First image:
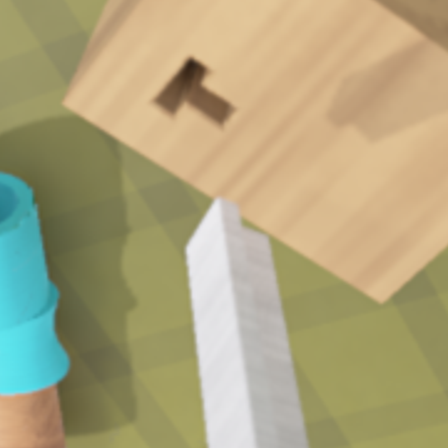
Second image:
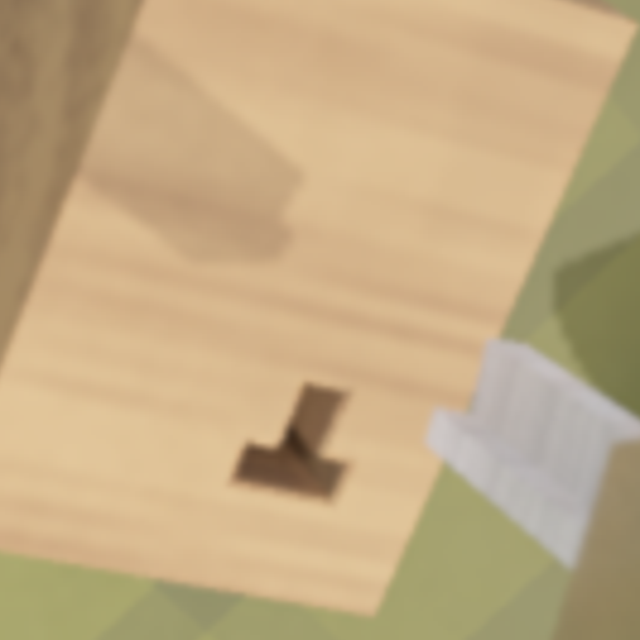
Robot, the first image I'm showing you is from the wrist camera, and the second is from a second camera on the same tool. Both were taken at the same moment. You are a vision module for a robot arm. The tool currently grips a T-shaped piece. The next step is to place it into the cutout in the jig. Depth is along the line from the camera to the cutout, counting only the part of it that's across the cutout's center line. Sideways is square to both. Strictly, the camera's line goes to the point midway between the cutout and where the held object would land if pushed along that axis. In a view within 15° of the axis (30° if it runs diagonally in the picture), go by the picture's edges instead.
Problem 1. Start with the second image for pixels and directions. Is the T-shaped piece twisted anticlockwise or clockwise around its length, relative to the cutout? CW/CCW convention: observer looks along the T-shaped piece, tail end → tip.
Anticlockwise
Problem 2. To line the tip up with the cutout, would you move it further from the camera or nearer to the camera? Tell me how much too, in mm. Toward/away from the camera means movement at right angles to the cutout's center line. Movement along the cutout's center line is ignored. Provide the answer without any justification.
0.6 mm further
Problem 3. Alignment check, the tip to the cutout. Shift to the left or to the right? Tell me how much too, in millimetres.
12.2 mm left
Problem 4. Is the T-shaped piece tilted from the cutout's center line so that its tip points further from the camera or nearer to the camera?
Further
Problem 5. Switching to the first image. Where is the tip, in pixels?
x=232, y=233
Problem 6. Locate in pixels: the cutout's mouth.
x=200, y=100
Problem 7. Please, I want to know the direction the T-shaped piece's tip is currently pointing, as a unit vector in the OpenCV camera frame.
[-0.13, -0.57, 0.81]
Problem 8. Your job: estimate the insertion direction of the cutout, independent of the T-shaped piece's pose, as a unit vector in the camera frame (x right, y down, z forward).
[0.13, -0.62, 0.78]
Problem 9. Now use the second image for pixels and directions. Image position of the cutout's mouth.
x=304, y=440
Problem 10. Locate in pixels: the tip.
x=493, y=397
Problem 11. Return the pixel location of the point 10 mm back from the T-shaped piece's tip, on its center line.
x=540, y=432
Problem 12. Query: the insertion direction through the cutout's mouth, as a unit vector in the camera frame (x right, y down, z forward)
[-0.39, -0.43, 0.81]
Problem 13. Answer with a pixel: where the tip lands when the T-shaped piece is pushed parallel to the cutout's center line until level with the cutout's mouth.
x=426, y=327
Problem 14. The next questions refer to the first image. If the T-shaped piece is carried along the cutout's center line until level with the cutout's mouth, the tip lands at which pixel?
x=247, y=174
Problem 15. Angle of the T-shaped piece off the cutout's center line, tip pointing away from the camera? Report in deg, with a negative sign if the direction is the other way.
+7
